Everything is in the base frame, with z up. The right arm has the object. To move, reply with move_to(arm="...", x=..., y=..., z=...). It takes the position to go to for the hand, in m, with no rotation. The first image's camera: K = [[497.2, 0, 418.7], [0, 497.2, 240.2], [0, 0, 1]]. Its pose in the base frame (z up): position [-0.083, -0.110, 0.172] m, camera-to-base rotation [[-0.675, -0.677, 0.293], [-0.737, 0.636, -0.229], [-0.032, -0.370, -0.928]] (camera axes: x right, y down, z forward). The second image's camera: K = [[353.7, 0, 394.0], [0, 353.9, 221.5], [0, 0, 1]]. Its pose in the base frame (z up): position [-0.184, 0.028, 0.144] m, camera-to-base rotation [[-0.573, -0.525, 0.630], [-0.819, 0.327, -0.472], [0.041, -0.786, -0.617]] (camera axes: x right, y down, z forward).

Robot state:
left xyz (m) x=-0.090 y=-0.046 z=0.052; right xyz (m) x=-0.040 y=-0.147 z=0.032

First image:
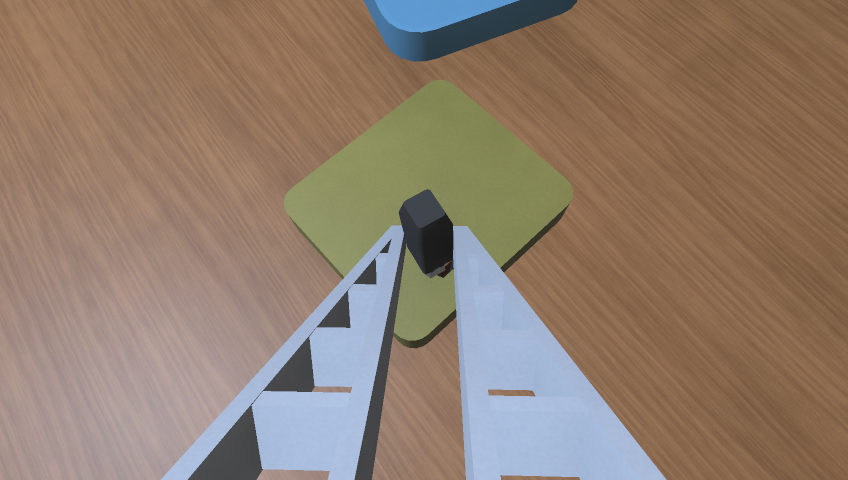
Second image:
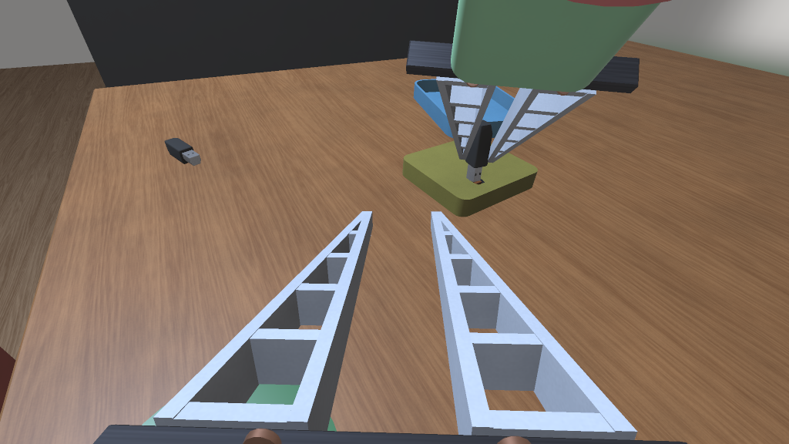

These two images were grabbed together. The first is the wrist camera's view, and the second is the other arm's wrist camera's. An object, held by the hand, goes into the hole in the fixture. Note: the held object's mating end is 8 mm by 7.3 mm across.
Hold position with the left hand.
move_to(arm="left", x=-0.090, y=-0.046, z=0.052)
